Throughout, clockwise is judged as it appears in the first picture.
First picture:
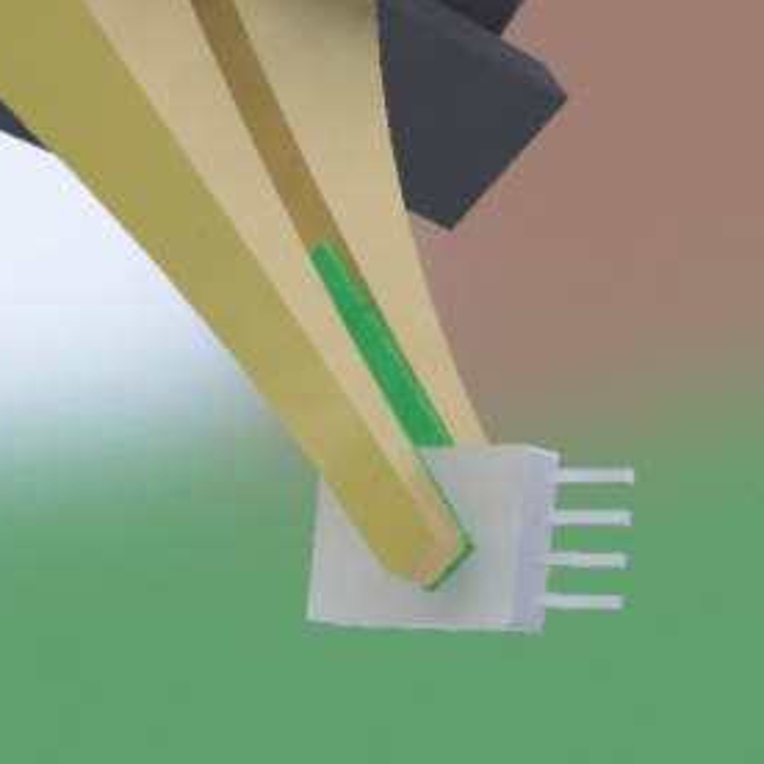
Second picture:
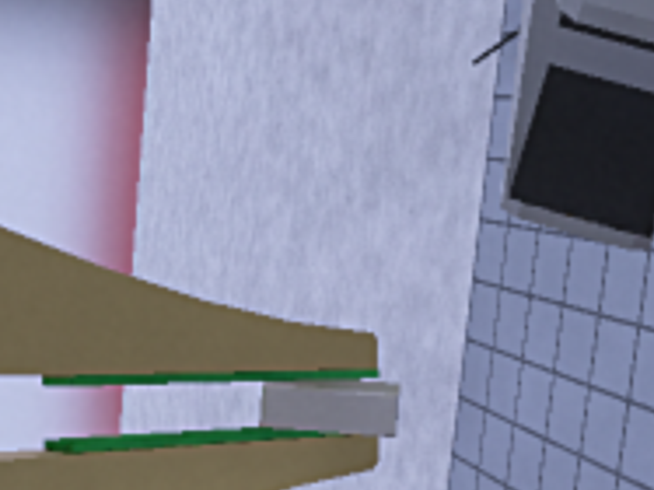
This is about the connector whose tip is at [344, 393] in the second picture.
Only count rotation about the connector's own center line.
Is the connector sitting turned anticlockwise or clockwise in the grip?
anticlockwise
